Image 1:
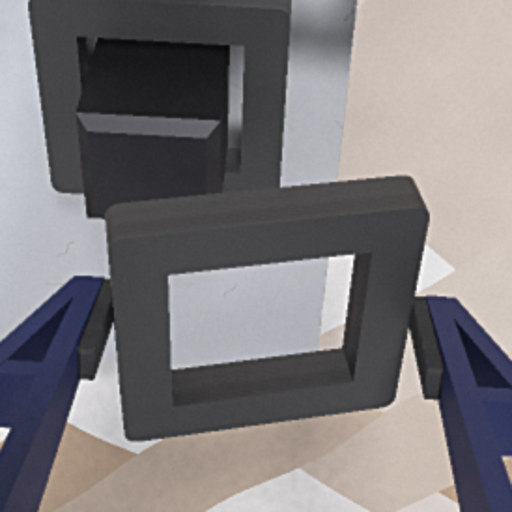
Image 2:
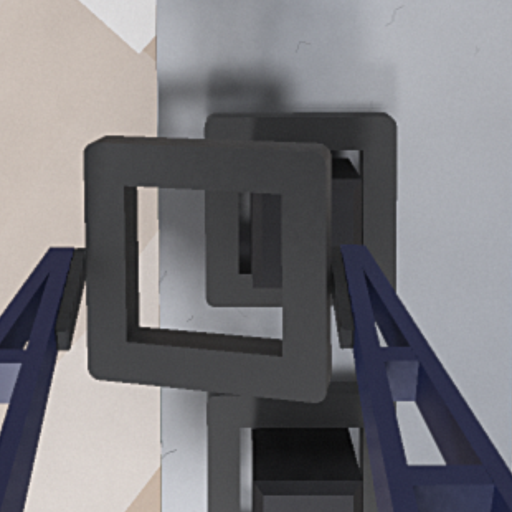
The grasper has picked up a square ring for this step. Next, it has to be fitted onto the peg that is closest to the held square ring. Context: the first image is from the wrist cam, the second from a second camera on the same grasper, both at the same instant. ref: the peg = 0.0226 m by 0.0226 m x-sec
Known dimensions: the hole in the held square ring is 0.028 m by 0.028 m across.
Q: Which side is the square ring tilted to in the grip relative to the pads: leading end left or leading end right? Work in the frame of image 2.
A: right
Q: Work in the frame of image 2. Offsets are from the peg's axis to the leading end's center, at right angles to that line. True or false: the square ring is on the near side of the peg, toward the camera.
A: True
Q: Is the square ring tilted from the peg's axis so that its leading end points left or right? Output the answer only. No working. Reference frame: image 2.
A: right
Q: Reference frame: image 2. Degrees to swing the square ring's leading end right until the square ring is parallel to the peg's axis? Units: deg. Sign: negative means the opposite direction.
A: -13
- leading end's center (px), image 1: (258, 297)
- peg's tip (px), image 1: (149, 179)
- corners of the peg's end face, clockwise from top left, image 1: (87, 131), (206, 138), (206, 224), (95, 218)
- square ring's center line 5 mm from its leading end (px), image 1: (265, 322)
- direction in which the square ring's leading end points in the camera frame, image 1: [-0.20, -0.65, 0.73]
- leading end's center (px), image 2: (212, 257)
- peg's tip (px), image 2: (307, 236)
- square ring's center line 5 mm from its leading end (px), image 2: (205, 266)
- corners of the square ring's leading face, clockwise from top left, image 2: (98, 134), (331, 143), (331, 385), (102, 362)
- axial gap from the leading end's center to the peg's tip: 21.7 mm
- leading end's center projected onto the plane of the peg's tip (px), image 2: (214, 224)
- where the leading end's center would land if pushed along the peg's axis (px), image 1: (264, 198)
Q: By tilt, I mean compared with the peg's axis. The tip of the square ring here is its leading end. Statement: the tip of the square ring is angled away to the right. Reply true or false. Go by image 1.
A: false
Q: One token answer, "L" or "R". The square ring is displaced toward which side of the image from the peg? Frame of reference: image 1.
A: R
